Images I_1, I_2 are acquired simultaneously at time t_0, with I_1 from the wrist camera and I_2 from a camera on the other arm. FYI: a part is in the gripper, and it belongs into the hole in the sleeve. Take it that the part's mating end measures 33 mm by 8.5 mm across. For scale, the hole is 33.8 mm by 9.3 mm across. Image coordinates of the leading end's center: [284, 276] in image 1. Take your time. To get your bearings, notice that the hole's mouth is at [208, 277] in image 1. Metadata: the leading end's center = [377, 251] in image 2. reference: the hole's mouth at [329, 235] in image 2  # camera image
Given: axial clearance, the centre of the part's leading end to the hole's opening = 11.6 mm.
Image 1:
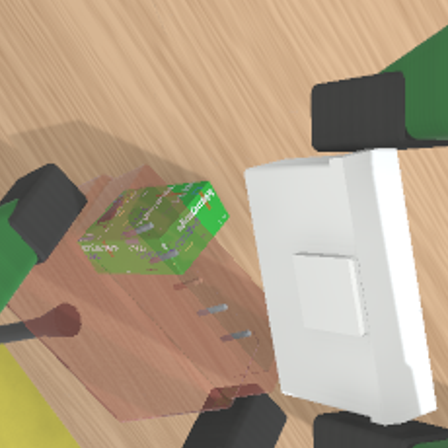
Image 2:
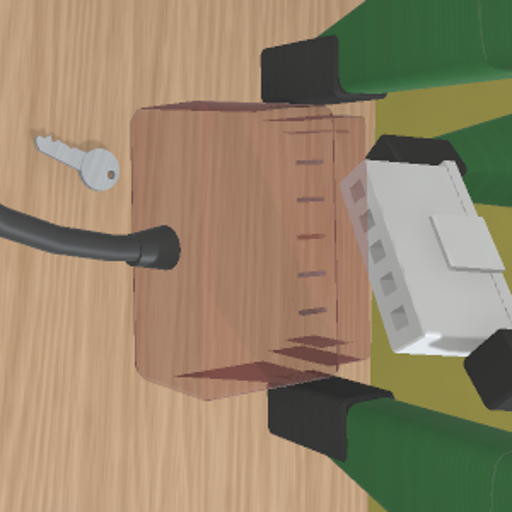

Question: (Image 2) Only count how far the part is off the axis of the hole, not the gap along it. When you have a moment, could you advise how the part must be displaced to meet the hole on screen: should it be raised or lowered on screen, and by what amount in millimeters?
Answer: Raised, 3.4 mm
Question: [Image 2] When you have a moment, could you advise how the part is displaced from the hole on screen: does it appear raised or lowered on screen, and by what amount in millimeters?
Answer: Lowered, 3.4 mm
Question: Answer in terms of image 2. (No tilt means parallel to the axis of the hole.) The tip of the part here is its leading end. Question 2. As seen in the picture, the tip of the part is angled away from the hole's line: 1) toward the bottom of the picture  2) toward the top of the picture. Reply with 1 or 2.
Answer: 2
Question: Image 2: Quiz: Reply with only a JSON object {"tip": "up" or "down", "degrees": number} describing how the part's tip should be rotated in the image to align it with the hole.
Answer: {"tip": "down", "degrees": 8}
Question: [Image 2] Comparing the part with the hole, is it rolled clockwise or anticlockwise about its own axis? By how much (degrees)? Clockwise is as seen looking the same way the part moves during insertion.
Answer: clockwise, 31°
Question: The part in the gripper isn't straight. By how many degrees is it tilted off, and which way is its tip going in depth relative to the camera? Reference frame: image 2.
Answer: 18°, tip away from the camera
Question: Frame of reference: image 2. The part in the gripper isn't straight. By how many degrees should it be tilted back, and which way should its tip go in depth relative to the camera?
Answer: 18°, tip toward the camera
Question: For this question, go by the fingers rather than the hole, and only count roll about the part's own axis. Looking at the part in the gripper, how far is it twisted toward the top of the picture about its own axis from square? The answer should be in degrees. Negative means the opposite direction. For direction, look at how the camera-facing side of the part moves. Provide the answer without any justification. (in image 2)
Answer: -11
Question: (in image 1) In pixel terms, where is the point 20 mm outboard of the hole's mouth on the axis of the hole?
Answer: [321, 244]
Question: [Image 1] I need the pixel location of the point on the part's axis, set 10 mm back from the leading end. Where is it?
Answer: [340, 281]
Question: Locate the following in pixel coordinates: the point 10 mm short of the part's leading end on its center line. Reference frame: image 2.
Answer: [431, 255]
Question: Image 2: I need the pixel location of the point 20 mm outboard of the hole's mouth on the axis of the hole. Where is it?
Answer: [408, 229]
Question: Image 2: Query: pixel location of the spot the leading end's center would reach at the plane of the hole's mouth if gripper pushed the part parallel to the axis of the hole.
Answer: [330, 256]
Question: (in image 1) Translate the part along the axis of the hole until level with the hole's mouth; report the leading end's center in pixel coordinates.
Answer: [222, 293]
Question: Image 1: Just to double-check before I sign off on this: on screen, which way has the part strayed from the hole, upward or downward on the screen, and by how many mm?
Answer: Downward, 2.9 mm
